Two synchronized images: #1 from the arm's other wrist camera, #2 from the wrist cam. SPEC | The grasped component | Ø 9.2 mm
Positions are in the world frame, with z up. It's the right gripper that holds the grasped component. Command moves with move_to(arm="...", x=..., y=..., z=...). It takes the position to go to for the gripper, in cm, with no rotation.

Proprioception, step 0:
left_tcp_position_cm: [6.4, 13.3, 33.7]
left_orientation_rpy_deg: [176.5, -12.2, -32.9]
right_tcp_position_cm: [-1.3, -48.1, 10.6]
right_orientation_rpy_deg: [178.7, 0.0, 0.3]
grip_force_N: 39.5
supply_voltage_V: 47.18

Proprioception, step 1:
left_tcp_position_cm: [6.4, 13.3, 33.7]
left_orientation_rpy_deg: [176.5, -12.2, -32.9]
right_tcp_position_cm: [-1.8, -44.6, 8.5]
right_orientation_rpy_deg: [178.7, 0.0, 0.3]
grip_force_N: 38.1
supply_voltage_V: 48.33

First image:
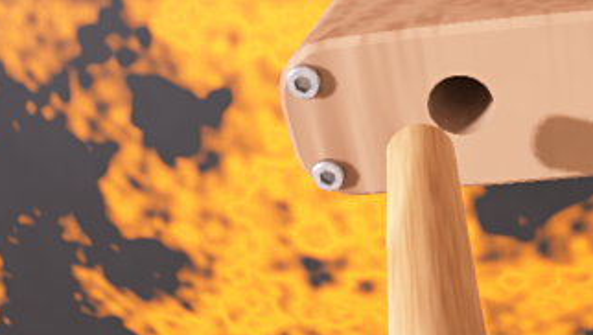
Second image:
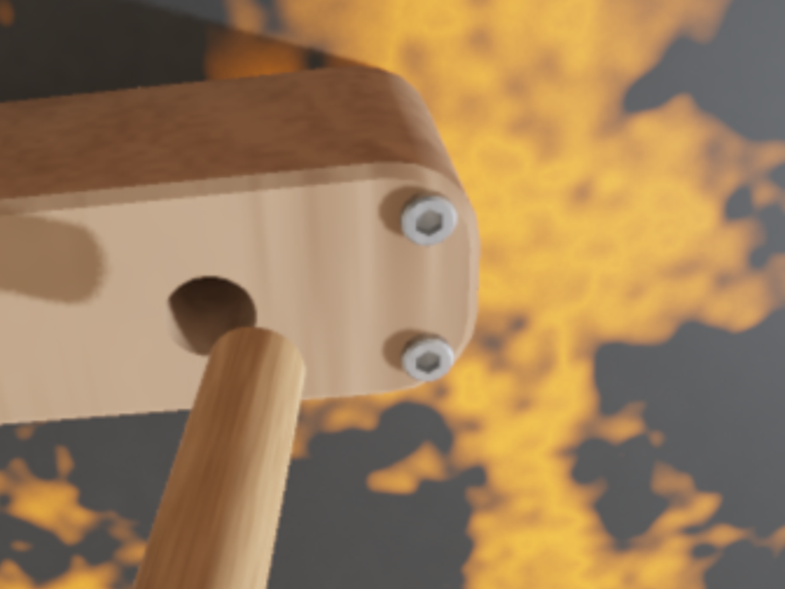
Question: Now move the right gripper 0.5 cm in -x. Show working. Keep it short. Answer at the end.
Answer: Now at [-1.8, -44.6, 8.5]
Move by [-0.5, 0.0, 0.0]
x: -1.8 - 0.5 = -2.3
y: -44.6 + 0.0 = -44.6
z: 8.5 + 0.0 = 8.5
=> move_to(arm="right", x=-2.3, y=-44.6, z=8.5)
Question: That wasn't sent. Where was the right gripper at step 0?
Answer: [-1.3, -48.1, 10.6]
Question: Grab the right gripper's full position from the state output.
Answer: [-1.8, -44.6, 8.5]
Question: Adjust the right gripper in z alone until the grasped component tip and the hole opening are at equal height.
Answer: move_to(arm="right", x=-1.8, y=-44.6, z=7.3)
